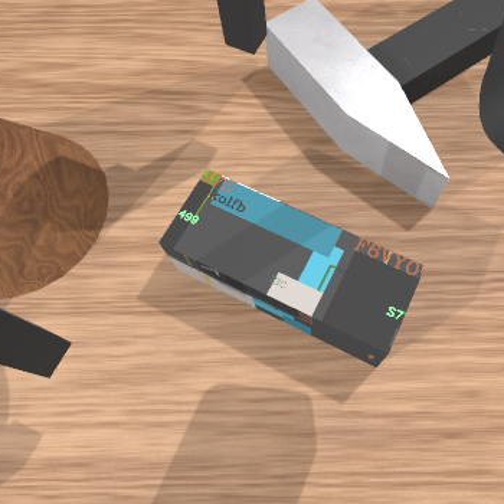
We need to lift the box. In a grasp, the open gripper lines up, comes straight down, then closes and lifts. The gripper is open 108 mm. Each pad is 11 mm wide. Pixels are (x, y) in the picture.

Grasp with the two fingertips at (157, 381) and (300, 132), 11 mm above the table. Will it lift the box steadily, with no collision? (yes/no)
yes
